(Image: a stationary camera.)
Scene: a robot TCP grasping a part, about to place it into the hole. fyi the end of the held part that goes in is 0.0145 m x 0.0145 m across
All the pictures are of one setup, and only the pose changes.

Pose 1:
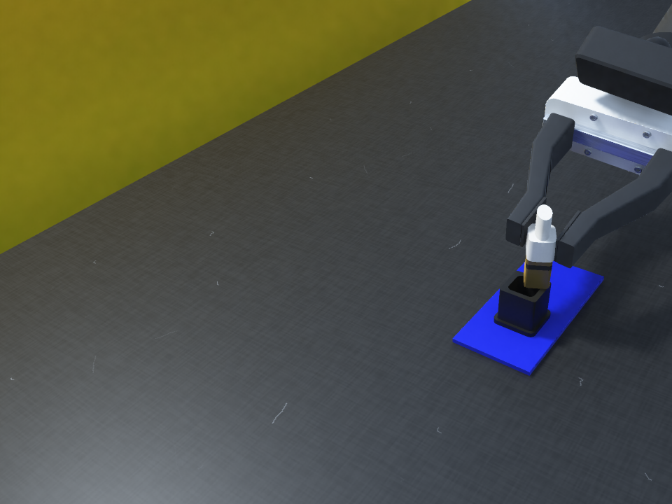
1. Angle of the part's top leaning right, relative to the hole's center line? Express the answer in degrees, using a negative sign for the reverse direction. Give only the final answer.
0
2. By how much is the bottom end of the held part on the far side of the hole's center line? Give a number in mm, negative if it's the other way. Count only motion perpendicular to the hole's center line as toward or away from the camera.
6
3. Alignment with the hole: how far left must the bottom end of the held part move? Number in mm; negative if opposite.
6
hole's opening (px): (525, 286)

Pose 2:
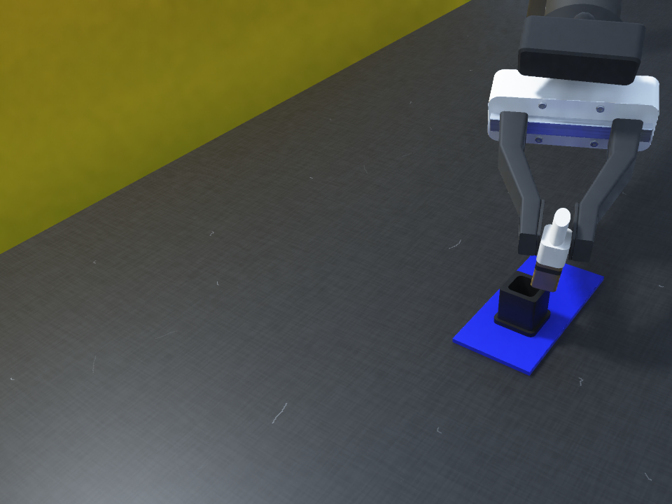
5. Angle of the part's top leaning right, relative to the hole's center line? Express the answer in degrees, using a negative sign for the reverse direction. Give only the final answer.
5
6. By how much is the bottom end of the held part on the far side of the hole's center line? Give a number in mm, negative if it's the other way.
-4
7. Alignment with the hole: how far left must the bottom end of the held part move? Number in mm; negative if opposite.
10
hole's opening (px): (525, 286)

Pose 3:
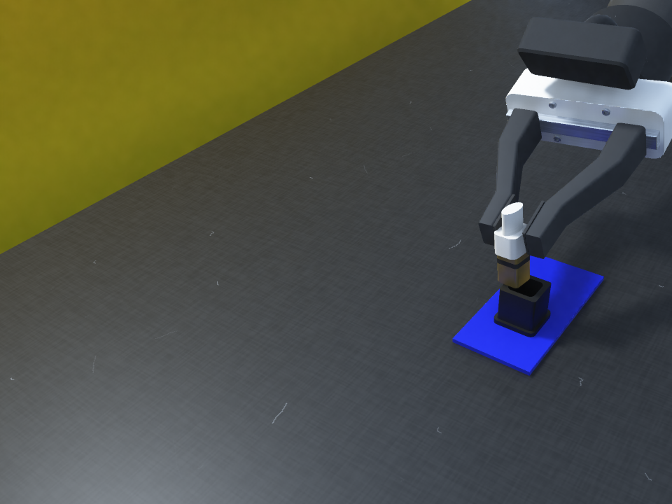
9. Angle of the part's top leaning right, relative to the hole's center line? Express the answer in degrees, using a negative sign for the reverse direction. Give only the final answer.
-6
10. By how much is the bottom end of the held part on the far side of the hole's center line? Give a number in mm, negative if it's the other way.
3
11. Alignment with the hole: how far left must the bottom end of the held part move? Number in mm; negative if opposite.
-7
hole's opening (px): (525, 286)

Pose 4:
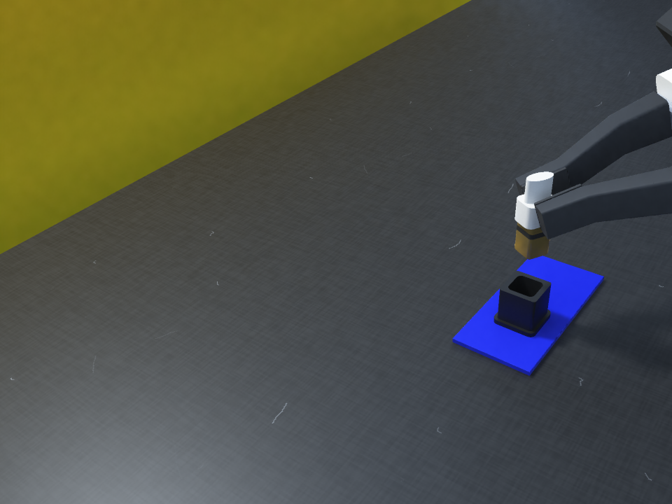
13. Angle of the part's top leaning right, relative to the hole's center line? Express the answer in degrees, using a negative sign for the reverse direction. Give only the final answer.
0
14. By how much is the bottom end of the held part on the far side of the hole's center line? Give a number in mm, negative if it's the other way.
2
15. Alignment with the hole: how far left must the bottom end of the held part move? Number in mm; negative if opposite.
1
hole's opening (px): (525, 286)

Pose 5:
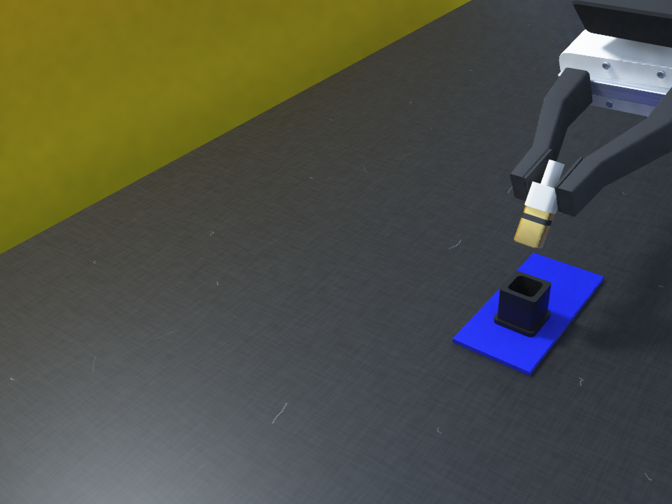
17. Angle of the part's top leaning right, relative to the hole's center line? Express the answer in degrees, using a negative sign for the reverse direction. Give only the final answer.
13
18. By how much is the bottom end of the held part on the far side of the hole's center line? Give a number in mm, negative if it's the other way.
-3
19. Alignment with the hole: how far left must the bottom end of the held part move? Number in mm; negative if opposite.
-1
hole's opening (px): (525, 286)

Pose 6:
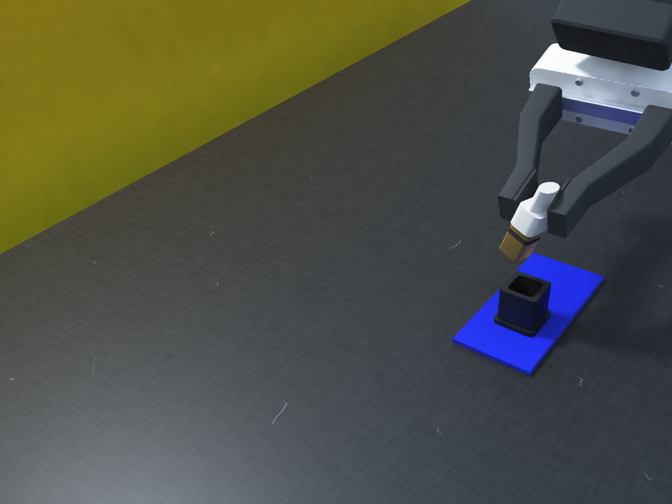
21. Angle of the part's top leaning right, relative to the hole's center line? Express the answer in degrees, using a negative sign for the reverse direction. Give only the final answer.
18
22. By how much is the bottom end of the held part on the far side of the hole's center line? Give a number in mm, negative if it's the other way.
4
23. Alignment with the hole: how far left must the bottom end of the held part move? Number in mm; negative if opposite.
-8
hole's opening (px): (525, 286)

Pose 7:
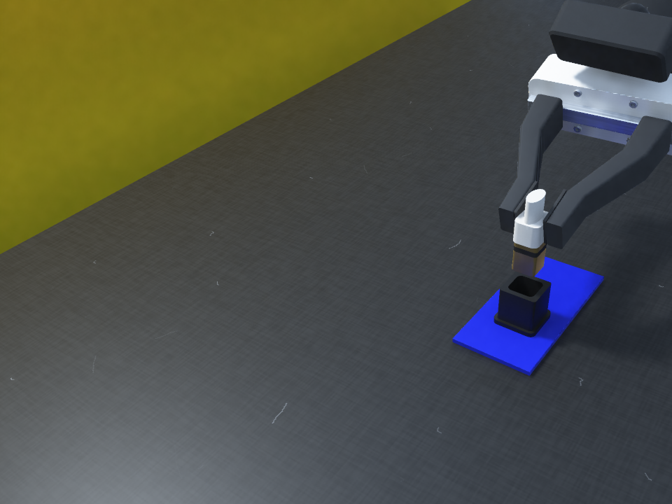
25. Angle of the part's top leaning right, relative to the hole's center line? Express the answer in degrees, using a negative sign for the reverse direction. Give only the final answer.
0
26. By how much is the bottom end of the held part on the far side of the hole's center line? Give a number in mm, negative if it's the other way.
0
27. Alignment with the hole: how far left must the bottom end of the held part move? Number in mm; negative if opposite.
0
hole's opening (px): (525, 286)

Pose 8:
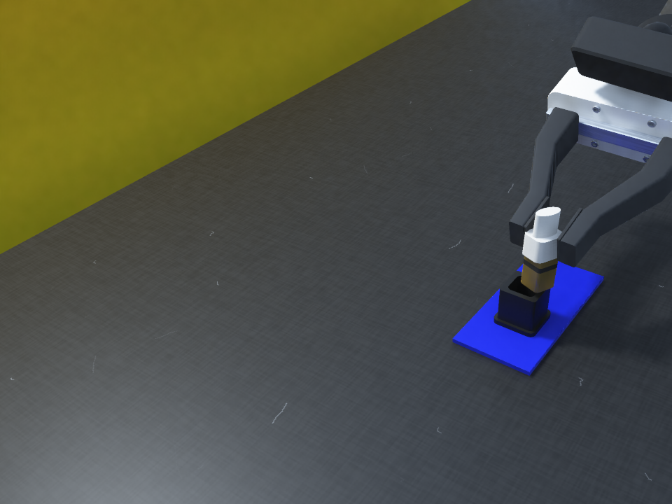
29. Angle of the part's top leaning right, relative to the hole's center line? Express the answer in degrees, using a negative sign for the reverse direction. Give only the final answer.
1
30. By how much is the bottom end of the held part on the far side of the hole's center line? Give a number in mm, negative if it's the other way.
-2
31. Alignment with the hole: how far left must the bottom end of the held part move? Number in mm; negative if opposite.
6
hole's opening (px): (525, 286)
